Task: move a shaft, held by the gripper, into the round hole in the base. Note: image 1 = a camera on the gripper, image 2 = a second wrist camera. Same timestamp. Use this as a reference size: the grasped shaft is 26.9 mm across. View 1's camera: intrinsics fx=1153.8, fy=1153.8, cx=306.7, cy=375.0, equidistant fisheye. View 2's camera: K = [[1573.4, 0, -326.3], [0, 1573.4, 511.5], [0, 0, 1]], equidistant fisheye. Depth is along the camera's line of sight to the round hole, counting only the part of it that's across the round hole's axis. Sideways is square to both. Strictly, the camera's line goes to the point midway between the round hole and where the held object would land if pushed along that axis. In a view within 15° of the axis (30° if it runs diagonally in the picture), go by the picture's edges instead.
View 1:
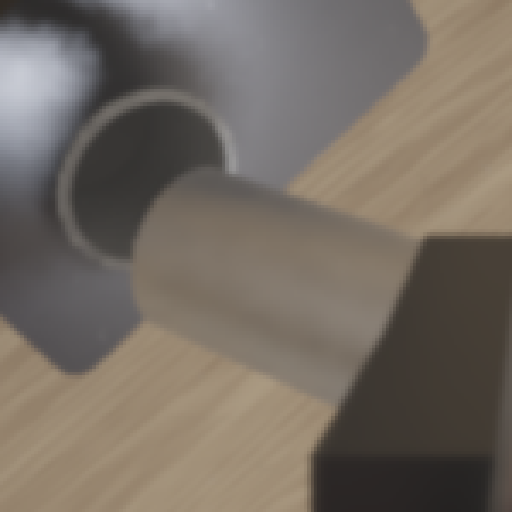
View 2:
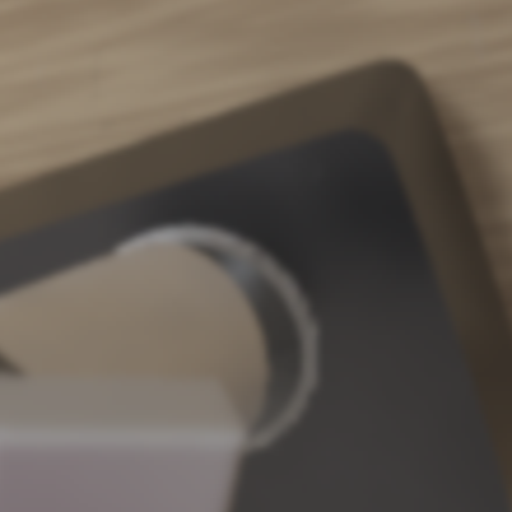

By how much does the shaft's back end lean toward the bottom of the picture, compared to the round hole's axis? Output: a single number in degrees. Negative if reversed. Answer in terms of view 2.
0

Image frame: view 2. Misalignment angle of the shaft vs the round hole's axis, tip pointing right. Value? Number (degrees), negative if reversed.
21

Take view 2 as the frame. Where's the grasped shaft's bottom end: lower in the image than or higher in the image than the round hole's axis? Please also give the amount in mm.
higher, 6.0 mm

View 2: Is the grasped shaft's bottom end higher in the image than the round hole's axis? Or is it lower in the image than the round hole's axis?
higher
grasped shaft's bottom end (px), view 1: (181, 245)
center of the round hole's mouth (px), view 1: (151, 183)
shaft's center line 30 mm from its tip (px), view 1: (334, 306)
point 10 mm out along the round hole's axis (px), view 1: (177, 206)
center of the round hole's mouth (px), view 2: (196, 347)
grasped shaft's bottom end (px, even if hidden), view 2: (184, 346)
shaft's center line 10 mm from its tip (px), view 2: (134, 369)
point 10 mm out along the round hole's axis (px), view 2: (176, 380)
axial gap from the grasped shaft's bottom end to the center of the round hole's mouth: 12.1 mm
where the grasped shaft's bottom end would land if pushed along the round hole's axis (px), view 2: (209, 307)
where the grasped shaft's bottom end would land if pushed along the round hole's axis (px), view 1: (149, 216)
